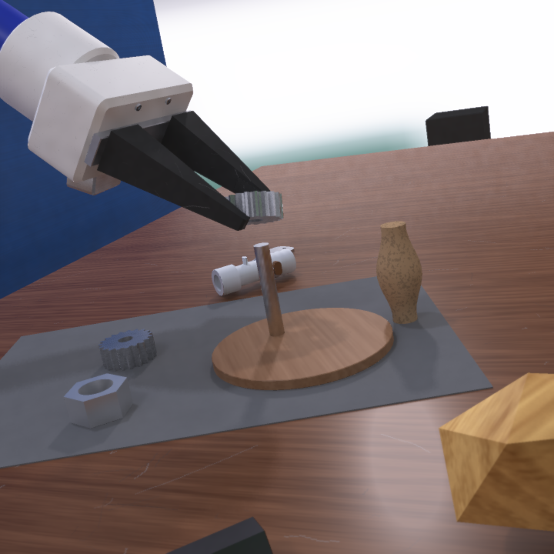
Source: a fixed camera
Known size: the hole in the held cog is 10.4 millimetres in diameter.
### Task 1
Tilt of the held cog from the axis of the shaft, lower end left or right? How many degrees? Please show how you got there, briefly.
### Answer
Lower end at (254, 220)
10 mm back along its center line: (253, 205)
If it were straight, that would be at (251, 205)
The difference has a component of 1.5 px right
At about 1.59 px/mm, that's 1.5 / 1.59 = 0.9 mm
Its upper end leans asin(0.9 / 10) = 5° that way, so its lower end points left
So: Left, 5 degrees
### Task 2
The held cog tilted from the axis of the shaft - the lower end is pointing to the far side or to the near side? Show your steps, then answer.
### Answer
If it were straight, the held cog would be seen about 79° from end-on
It's seen about 98° from end-on
Its upper end leans 98 - 79 = 19° to the far side, so its lower end points to the near side
So: Near side
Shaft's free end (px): (261, 244)
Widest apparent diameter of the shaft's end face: 16 px
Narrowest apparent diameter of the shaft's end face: 4 px
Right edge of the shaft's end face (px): (268, 243)
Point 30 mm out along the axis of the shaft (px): (252, 199)
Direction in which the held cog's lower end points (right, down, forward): [0.09, 0.99, -0.07]
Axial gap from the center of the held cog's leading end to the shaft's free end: 16.8 mm
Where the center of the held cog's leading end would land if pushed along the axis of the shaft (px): (259, 246)
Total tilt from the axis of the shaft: 20 degrees
